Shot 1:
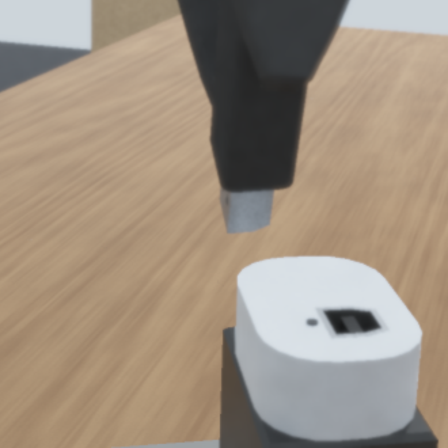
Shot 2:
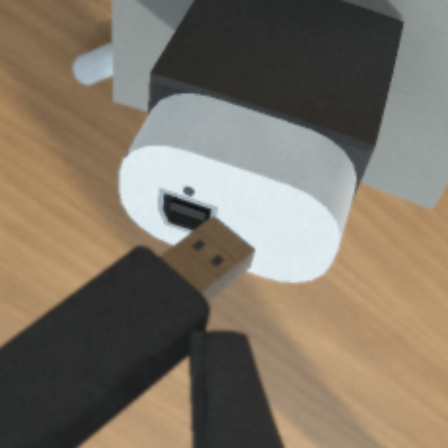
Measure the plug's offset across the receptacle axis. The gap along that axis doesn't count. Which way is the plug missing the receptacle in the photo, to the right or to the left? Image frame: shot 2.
It's missing it to the right.
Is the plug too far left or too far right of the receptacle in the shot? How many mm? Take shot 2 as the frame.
Right, 9 mm
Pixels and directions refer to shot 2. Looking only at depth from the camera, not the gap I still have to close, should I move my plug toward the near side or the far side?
Toward the far side.
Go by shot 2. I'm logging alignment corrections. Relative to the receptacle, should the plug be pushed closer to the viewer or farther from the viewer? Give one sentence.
It should be pushed farther from the viewer.
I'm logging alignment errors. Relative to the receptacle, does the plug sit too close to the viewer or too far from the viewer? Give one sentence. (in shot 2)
It sits too close to the viewer.
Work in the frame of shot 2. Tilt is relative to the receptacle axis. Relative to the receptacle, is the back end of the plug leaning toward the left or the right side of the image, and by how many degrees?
Toward the left side, 25 degrees
